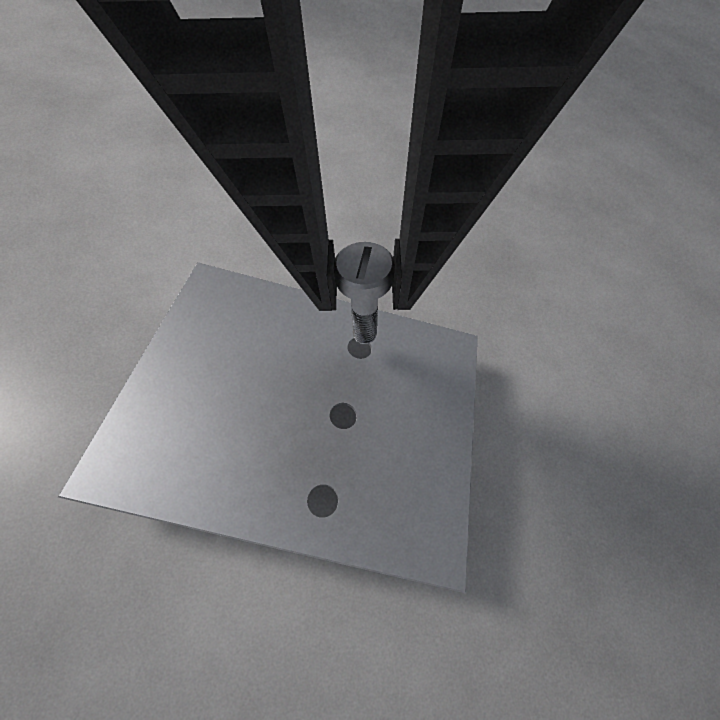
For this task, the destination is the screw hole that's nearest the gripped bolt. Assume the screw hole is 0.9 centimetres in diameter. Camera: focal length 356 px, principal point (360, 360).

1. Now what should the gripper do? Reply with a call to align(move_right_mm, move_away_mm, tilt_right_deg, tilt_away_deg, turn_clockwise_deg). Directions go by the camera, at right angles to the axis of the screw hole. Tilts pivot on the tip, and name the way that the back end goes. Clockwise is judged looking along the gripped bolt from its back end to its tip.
align(-0.3, 1.3, 9, 4, 0)

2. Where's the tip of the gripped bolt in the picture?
(364, 334)

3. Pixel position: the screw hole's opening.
(359, 347)

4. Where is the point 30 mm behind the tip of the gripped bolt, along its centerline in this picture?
(364, 274)

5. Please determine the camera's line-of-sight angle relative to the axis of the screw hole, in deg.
31 degrees

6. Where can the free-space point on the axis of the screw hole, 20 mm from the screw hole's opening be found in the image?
(369, 315)

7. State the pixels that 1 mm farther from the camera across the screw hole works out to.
2.4

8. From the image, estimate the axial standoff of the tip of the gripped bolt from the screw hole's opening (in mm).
11.3 mm

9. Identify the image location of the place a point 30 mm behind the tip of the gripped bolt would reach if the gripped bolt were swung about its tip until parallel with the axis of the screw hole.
(383, 272)

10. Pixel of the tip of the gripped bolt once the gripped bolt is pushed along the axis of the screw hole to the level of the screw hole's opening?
(359, 351)
